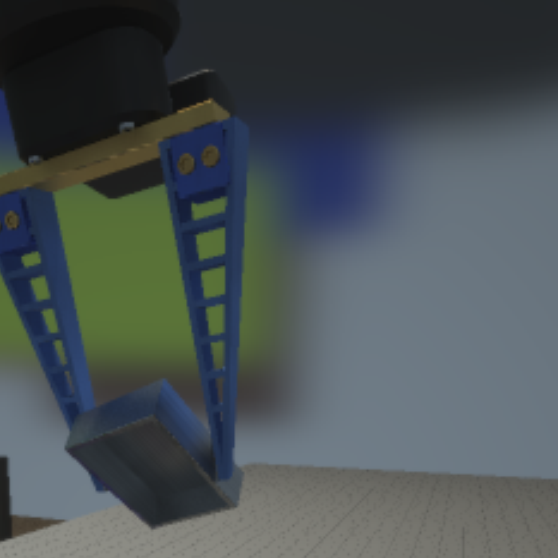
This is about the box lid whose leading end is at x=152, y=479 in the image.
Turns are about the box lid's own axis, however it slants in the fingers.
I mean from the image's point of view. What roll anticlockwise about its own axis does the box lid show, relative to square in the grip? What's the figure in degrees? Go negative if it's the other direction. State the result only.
14
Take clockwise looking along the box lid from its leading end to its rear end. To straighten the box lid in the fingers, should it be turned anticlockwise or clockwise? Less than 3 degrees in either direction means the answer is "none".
Clockwise
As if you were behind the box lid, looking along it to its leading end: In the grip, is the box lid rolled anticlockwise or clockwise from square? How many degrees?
Clockwise, 14 degrees
